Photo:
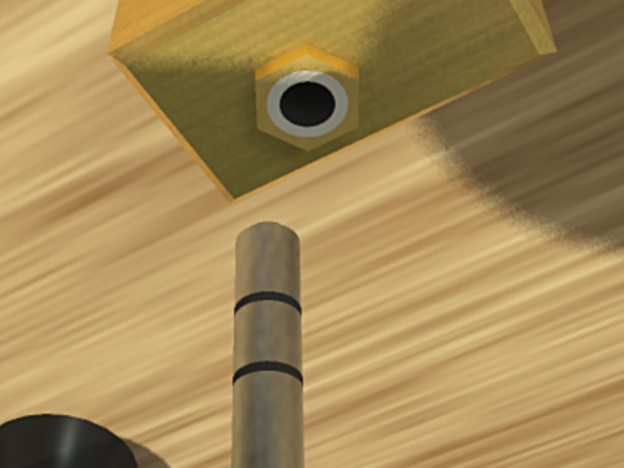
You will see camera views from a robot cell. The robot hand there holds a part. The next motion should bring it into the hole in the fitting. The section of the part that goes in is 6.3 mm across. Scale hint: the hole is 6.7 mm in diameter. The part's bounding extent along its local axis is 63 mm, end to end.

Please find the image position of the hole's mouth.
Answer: (307, 104)

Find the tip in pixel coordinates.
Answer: (267, 235)

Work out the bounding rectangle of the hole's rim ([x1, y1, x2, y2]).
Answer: [279, 81, 335, 126]

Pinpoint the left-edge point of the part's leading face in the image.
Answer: (245, 235)

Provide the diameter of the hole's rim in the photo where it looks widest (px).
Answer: 56 px

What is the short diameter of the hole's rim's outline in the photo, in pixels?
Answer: 46 px

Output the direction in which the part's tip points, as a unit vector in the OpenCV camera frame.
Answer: [0.00, -0.77, 0.64]

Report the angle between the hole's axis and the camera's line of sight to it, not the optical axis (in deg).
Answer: 35°

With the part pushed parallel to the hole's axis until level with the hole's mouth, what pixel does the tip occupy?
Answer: (272, 76)

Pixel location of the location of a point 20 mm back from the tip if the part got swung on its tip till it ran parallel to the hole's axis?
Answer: (263, 387)

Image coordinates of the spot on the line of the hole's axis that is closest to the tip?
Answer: (309, 264)

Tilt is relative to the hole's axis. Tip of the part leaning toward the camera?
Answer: Yes

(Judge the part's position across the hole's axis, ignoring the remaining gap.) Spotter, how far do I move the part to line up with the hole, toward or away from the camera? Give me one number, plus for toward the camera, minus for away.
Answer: -3.9 mm

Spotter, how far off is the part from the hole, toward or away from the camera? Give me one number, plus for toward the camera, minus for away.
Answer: +3.9 mm
